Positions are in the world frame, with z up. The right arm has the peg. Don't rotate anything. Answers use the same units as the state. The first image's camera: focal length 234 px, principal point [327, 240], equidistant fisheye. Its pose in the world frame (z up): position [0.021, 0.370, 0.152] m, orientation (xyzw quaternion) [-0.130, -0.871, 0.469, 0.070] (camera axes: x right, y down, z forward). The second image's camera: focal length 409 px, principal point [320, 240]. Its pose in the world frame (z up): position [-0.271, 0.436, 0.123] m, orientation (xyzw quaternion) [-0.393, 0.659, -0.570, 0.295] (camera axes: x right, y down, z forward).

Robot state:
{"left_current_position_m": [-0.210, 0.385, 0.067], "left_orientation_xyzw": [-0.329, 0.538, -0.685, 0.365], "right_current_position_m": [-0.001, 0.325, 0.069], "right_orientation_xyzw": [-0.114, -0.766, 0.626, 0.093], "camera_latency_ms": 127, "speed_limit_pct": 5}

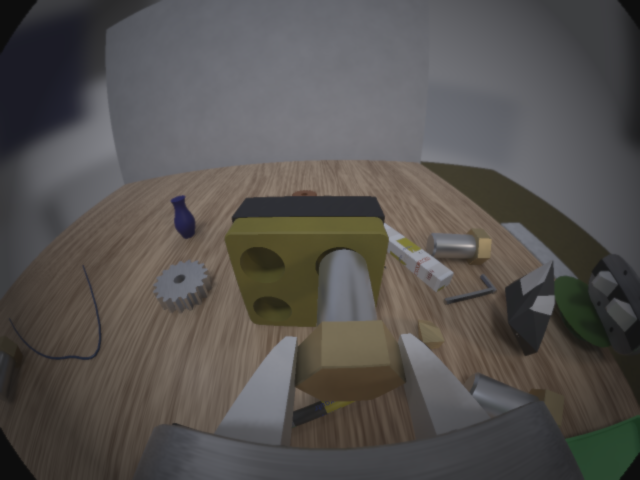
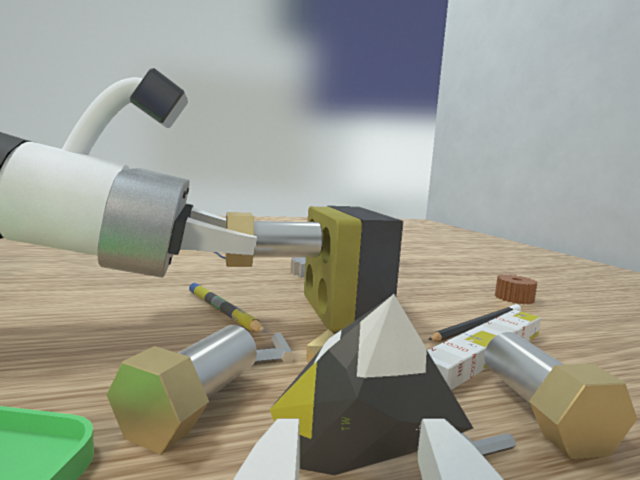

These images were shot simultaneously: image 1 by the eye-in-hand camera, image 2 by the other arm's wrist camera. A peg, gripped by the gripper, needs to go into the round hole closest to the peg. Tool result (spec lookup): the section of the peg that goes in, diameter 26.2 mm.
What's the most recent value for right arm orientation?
[-0.114, -0.766, 0.626, 0.093]

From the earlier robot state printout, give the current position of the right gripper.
[-0.001, 0.325, 0.069]
